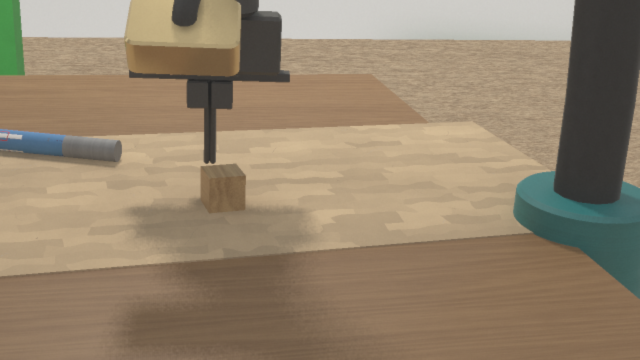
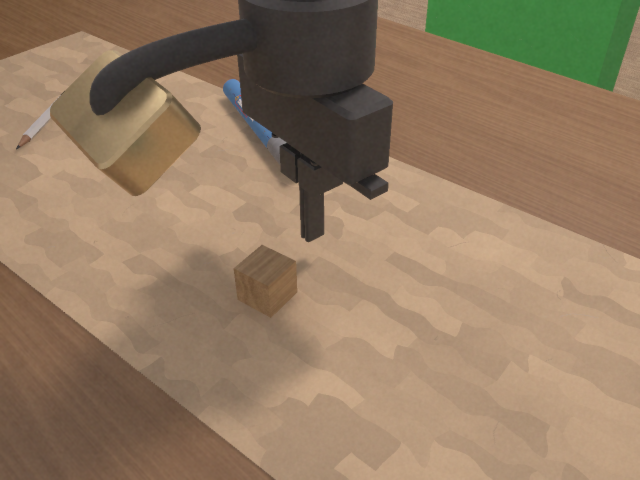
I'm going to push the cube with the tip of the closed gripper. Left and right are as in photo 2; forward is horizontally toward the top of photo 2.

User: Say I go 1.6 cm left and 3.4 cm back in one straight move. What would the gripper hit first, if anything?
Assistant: The cube
